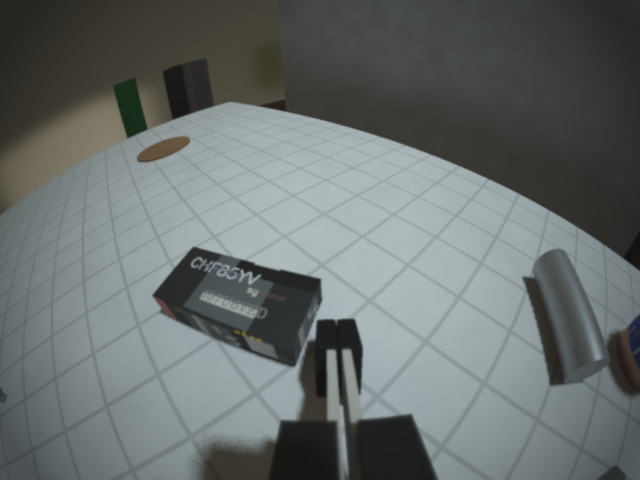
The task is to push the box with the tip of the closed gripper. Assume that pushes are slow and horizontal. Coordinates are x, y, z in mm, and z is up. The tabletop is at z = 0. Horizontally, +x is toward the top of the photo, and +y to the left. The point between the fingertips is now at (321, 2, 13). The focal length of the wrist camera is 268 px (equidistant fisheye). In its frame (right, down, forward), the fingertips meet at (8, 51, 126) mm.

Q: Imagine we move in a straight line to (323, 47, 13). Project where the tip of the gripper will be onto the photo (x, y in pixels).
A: (247, 337)

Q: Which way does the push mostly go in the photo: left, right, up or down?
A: left

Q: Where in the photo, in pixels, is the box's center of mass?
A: (234, 299)

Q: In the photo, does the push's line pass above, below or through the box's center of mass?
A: Below it

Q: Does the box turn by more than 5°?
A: Yes.

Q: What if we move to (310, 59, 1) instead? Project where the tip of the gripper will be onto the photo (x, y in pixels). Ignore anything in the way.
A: (229, 367)
